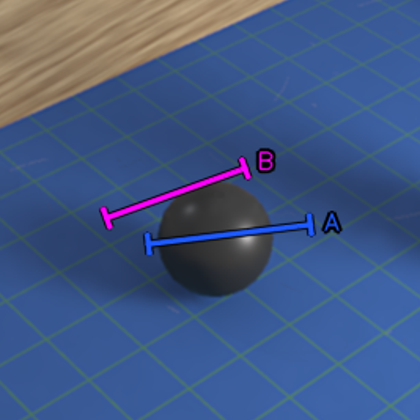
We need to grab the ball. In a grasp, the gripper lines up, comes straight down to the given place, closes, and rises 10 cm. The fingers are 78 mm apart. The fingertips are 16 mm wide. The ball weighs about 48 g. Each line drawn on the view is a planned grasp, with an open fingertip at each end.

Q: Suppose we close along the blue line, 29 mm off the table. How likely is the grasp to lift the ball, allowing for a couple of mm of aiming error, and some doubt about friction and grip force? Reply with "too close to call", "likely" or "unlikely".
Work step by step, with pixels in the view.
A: Open fingertips: (148, 243) and (310, 224)
Way in: clear.
The fingers overlap it by 25 mm from their tips.
Width at the pads: 52 mm
Once gripped, the pads press on it about 10° from head-on.
Weight: about 48 g
Center of mass: (215, 239), 0 mm horizontally from the middle of where it's gripped
The pads can hold that.
Answer: likely
